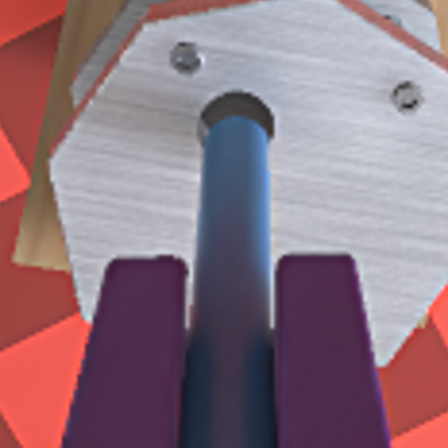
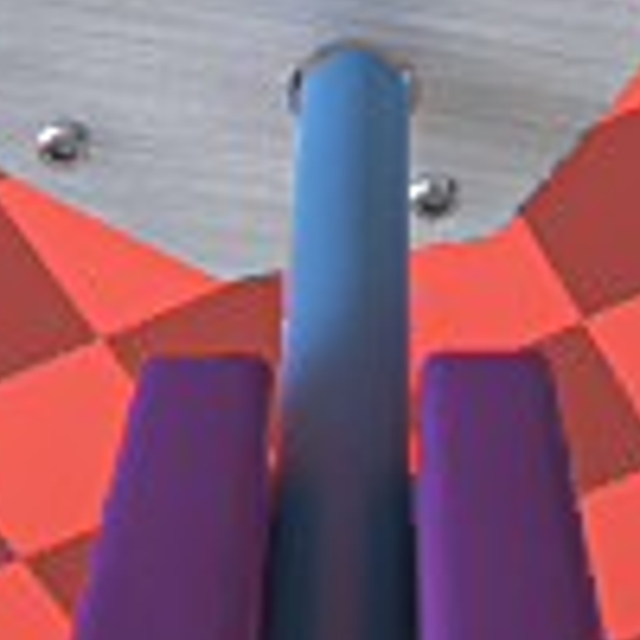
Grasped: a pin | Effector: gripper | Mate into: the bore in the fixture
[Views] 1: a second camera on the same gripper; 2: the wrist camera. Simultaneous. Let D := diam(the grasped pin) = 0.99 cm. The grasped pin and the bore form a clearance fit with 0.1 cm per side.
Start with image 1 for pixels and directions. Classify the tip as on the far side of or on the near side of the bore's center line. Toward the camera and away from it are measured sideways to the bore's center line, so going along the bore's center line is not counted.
Far side
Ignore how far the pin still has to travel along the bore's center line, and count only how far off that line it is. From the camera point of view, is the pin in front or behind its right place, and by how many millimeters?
Behind, 1.8 mm
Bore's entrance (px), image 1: (235, 127)
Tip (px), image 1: (236, 147)
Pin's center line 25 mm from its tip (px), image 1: (232, 258)
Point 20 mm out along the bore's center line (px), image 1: (233, 209)
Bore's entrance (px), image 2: (354, 93)
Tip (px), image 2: (353, 95)
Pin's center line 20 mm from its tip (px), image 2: (348, 272)
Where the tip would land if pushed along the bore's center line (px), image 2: (354, 77)
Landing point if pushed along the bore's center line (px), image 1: (236, 138)
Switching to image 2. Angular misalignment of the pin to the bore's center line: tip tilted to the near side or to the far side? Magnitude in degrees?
0.0 degrees
